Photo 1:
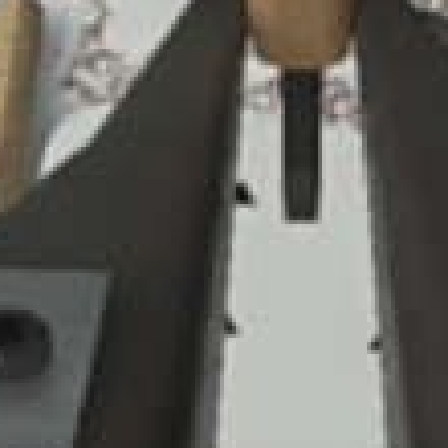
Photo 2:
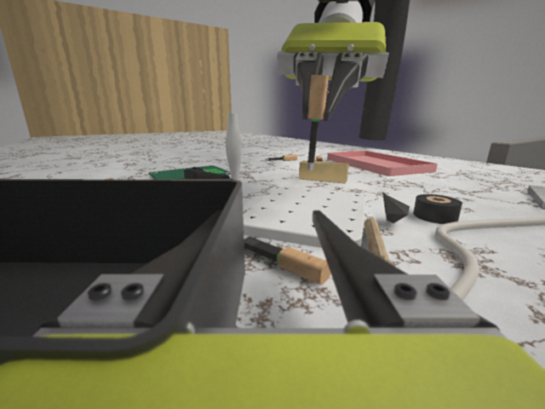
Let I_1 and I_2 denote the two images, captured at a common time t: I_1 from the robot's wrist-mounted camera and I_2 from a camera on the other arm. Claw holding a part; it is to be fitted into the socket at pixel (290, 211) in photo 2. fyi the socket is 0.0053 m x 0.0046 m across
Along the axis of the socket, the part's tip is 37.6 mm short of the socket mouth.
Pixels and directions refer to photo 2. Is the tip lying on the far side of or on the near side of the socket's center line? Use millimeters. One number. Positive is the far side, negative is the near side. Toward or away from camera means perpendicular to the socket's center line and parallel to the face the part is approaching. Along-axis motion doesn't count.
-4.6

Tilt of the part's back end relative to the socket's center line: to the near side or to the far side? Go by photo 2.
Near side

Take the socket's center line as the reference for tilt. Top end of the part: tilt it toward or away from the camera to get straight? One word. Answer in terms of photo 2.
away

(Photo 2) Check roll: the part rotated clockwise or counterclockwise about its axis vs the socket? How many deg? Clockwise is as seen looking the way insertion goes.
Can't tell exactly from this view: probably between 20 degrees clockwise and 13 degrees counterclockwise. A closer look or another angle would help.

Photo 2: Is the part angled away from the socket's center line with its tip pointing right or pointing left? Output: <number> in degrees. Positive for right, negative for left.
-3

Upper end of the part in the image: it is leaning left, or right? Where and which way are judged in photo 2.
right

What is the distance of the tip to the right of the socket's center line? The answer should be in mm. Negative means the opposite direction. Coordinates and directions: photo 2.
+14.8
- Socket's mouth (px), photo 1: [384, 342]
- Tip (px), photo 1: [301, 215]
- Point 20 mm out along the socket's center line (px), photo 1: [400, 290]
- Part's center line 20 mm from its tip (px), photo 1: [301, 127]
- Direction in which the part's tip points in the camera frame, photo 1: [0.00, 0.71, 0.71]
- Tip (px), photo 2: [310, 169]
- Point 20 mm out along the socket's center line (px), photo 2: [291, 189]
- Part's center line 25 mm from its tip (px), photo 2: [313, 137]
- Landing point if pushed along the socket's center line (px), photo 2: [308, 214]
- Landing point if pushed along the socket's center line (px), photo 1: [286, 326]
